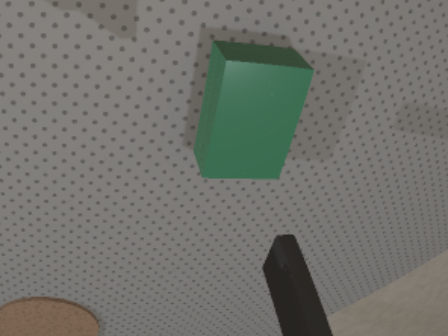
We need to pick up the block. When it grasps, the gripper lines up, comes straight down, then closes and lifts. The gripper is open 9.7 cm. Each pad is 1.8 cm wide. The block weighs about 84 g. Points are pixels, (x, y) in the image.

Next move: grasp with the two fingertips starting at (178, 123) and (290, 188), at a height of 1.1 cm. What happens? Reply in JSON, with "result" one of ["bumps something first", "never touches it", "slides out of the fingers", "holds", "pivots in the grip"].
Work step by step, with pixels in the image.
Way in: clear.
The fingers overlap it by 1.5 cm from their tips.
They meet a corner or a slope.
That's too steep for friction to hold.
Answer: {"result": "slides out of the fingers"}
